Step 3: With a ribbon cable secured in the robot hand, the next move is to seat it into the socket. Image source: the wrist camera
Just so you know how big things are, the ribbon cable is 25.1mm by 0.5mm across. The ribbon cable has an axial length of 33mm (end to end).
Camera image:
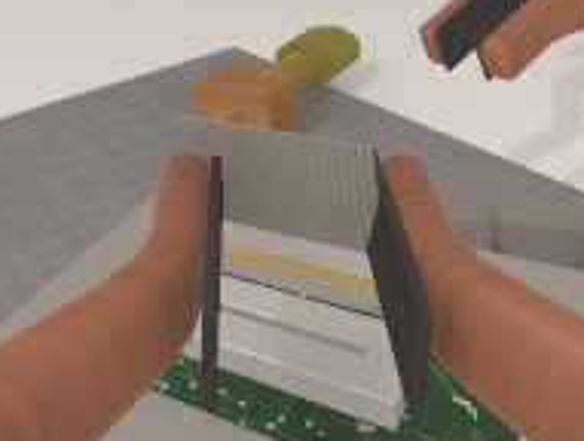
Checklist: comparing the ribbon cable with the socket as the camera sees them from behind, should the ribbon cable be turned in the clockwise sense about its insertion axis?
Yes
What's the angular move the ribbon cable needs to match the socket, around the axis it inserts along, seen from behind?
5 degrees clockwise
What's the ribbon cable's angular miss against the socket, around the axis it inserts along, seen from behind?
5 degrees counterclockwise
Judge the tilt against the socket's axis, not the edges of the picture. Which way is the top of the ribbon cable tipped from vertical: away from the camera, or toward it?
toward
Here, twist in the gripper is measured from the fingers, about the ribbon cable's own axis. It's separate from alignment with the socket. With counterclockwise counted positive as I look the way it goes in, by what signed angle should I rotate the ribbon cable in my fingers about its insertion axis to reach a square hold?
22°
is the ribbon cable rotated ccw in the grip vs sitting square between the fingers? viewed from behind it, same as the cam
no
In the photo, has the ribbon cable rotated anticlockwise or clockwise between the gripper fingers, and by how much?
It has rotated 22° clockwise between the fingers.
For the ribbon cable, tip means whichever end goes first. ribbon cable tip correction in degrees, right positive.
-5
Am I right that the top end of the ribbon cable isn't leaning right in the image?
Yes
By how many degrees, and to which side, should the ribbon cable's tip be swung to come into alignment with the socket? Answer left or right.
5 degrees, left
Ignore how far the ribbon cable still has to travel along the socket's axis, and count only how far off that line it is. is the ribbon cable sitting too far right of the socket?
yes
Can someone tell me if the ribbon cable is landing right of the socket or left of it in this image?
It's landing right of it.
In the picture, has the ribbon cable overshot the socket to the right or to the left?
It has overshot to the right.
